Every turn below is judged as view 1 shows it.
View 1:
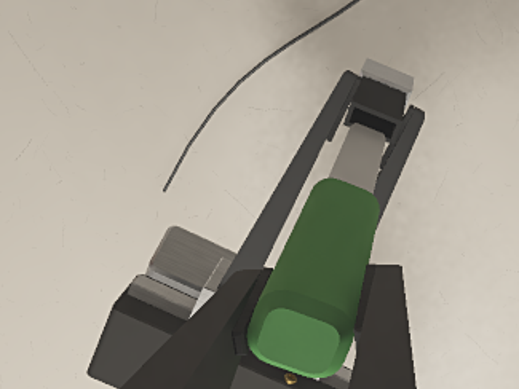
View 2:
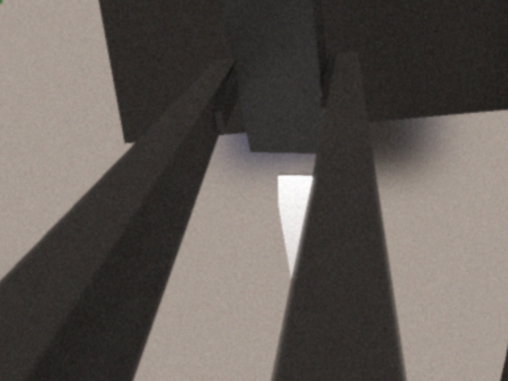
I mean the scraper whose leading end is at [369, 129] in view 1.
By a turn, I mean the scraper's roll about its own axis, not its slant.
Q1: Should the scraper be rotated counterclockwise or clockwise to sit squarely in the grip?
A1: Counterclockwise
